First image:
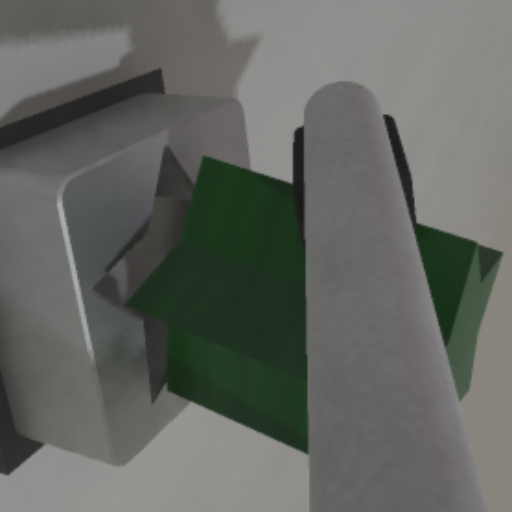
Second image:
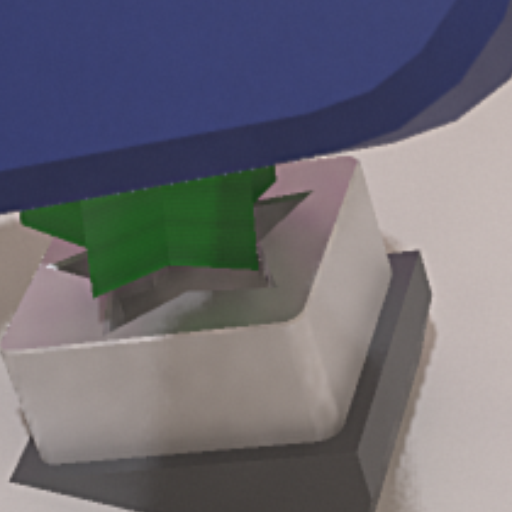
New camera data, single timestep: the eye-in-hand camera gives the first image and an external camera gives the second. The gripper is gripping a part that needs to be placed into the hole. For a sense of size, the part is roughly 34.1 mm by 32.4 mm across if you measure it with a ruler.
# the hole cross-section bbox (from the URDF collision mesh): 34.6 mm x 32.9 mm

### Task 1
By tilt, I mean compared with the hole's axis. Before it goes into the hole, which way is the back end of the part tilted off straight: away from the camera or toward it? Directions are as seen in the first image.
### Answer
The back end is tilted 6° away from the camera.
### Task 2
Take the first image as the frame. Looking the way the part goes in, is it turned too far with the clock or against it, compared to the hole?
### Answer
Against it
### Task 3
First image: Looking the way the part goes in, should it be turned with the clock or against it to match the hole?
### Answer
With it
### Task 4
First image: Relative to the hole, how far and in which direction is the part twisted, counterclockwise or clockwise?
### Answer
It's twisted 6° counterclockwise.
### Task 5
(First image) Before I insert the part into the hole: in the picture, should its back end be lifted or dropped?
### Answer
Lifted
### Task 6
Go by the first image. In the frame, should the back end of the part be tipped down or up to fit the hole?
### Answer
up
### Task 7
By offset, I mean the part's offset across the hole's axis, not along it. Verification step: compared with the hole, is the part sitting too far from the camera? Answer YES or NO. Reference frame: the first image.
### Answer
NO
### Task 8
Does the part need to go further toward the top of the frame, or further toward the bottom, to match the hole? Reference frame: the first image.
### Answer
Further toward the bottom
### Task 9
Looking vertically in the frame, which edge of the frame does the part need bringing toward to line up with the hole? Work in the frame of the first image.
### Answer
The bottom edge
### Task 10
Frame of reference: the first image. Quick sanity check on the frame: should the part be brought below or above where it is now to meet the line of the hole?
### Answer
Below
